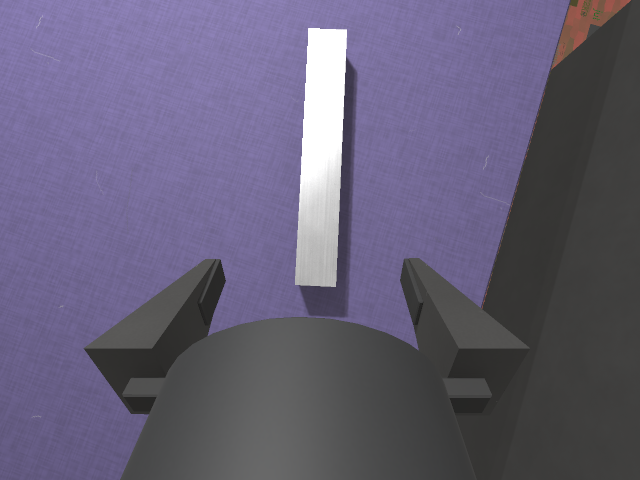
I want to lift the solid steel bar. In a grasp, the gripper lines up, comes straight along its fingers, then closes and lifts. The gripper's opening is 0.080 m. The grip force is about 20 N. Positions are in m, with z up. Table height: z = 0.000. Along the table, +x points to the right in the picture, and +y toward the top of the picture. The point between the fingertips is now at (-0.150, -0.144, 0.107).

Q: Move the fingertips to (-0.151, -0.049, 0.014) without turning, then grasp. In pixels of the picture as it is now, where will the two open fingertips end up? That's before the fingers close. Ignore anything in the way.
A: (264, 146) and (367, 145)

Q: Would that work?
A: Yes
